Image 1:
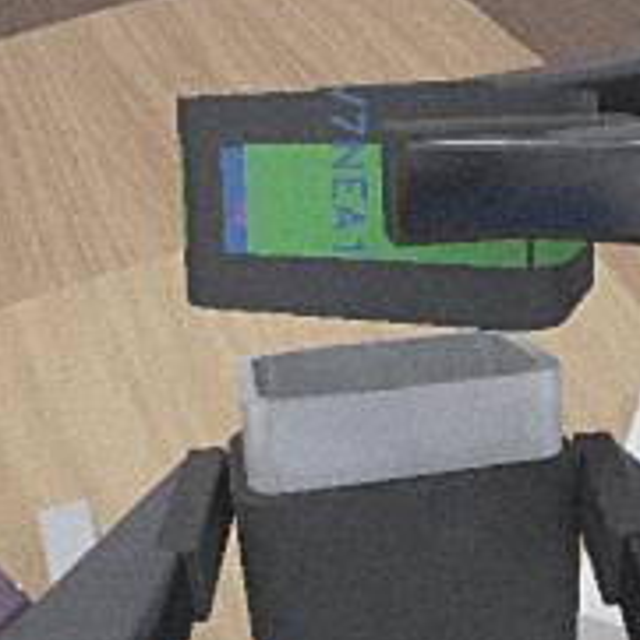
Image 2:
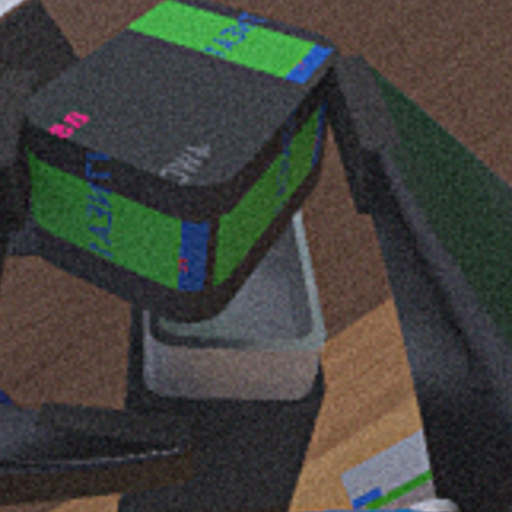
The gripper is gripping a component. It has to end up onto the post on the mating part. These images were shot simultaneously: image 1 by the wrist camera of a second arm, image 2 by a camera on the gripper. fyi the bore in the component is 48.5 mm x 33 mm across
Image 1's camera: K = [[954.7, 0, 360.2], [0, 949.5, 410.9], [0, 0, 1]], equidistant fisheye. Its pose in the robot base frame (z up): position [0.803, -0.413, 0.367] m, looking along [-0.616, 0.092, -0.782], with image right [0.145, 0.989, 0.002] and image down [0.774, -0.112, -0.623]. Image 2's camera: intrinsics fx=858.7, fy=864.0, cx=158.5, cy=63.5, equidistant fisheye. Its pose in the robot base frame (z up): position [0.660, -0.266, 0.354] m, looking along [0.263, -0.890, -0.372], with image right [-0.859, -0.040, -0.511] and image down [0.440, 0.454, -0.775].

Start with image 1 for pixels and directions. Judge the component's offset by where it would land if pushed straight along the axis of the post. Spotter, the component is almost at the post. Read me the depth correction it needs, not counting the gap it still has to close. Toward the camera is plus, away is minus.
-10 mm
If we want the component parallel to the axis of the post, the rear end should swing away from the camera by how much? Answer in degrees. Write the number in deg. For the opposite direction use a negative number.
+2
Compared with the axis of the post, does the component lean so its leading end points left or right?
Left
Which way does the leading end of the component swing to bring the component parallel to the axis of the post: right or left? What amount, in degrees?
Right, 4 degrees
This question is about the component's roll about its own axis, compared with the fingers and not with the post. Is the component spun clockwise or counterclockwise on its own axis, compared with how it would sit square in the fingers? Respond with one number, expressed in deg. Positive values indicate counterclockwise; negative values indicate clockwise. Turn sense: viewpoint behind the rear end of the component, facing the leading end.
-31
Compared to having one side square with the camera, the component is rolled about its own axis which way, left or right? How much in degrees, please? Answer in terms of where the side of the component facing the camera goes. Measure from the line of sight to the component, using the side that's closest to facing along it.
Left, 20 degrees
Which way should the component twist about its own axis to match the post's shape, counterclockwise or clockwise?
Counterclockwise
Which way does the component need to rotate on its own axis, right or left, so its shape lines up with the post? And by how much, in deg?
Right, 31 degrees
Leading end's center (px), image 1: x=395, y=291
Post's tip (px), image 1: x=388, y=361
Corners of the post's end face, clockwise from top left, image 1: x=232, y=356, x=504, y=325, x=570, y=368, x=238, y=408
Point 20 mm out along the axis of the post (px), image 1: x=378, y=232
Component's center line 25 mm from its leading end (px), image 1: x=393, y=113
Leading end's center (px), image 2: x=185, y=207
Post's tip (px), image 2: x=231, y=261
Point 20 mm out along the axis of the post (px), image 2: x=243, y=176
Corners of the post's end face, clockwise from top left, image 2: x=150, y=186, x=296, y=194, x=329, y=351, x=147, y=346
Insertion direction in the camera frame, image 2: [-0.07, 0.89, 0.46]
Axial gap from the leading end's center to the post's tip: 1.3 cm
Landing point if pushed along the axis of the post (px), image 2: x=180, y=259
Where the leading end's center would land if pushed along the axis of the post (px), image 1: x=402, y=376
